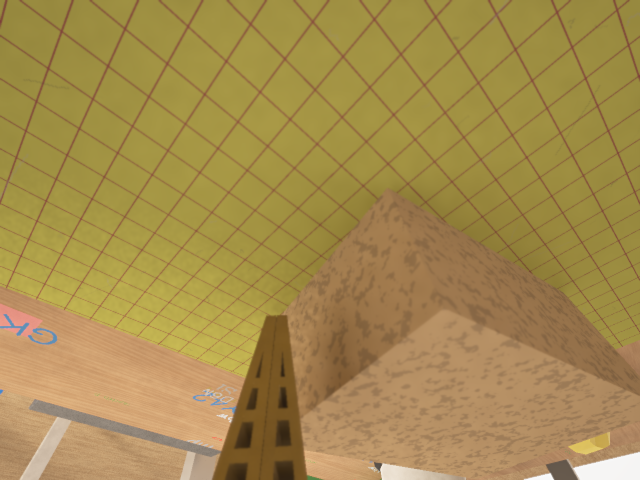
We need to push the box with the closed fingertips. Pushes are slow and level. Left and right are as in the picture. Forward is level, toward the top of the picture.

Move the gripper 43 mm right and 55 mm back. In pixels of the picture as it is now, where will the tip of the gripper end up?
(371, 388)

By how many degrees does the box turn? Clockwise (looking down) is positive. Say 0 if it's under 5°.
-25

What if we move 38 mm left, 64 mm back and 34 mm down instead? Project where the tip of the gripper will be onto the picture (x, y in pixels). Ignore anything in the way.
(229, 346)

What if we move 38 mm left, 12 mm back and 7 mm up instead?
(184, 364)
